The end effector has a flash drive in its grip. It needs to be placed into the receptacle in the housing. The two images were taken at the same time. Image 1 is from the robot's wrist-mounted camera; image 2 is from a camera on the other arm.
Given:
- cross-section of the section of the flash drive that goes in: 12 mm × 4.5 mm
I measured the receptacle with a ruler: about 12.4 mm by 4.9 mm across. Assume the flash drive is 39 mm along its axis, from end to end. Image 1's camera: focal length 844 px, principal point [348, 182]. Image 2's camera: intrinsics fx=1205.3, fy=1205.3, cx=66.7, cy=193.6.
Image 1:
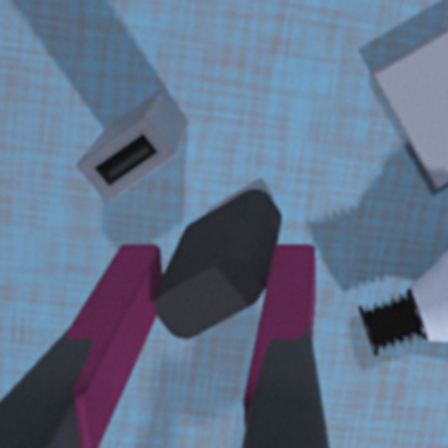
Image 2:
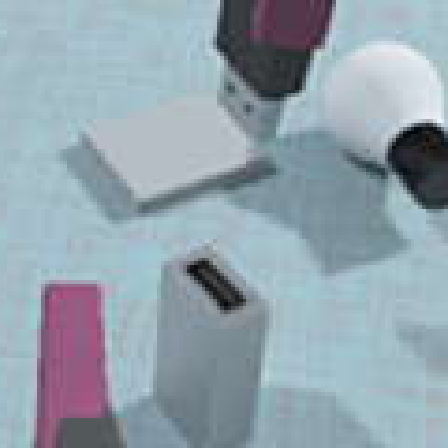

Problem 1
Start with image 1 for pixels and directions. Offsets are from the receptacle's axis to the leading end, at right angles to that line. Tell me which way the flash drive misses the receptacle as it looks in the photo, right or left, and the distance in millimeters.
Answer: Right, 23 millimeters
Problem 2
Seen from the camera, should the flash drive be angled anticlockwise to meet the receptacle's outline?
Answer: Yes
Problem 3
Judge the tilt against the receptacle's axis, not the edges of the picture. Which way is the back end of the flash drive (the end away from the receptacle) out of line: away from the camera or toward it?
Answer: Away from the camera
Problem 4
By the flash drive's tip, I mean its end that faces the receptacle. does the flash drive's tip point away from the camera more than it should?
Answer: no
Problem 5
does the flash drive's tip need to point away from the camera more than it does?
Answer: yes
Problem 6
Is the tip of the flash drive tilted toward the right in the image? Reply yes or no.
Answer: yes
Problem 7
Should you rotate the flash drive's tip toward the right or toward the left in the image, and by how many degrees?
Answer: Toward the left, 5°
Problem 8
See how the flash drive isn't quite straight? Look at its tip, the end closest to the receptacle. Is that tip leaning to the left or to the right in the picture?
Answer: Right
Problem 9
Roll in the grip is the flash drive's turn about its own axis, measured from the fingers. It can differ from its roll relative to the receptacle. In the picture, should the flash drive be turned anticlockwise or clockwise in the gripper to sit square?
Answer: clockwise
